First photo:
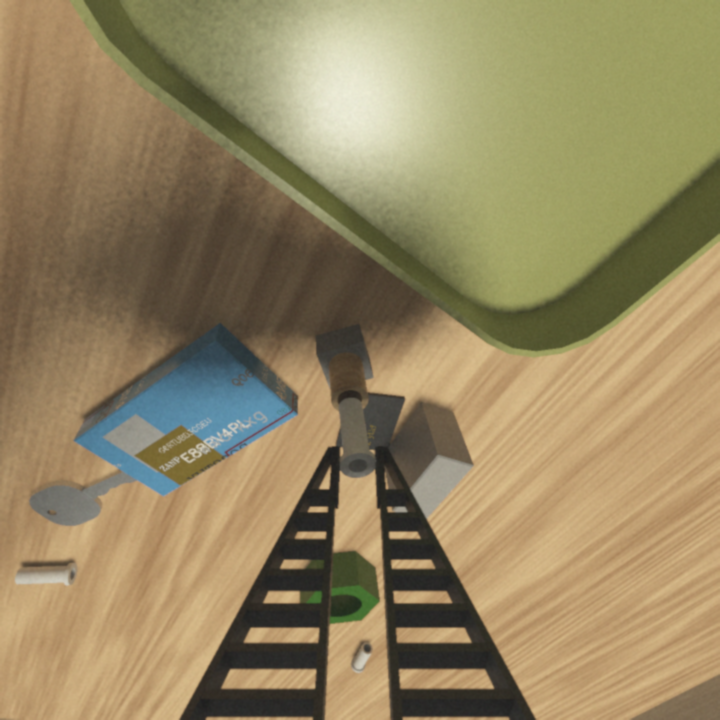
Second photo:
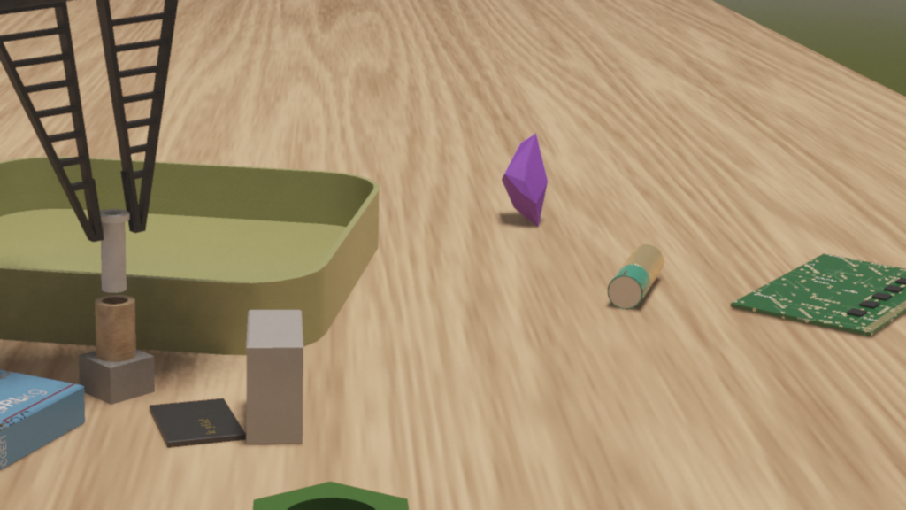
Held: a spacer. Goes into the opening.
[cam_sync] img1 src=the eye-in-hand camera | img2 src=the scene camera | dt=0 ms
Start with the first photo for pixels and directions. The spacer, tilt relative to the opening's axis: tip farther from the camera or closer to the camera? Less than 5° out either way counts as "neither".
neither
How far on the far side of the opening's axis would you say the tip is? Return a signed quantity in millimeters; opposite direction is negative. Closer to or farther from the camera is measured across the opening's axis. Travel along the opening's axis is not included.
0
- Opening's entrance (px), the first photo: (349, 399)
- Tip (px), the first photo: (350, 406)
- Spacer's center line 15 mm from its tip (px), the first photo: (354, 439)
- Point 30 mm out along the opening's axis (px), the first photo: (358, 468)
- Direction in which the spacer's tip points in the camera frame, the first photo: [-0.10, -0.59, 0.80]
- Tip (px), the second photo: (114, 289)
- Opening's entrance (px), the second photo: (114, 300)
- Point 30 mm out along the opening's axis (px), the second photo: (112, 210)
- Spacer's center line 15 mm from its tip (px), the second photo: (113, 244)
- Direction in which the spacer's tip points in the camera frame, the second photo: [-0.04, 0.96, 0.27]
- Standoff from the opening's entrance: 4 mm
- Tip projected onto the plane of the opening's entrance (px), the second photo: (114, 300)
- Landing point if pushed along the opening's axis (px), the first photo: (349, 399)
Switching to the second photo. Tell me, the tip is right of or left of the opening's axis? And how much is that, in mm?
0 mm
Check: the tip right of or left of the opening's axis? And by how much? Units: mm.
0 mm
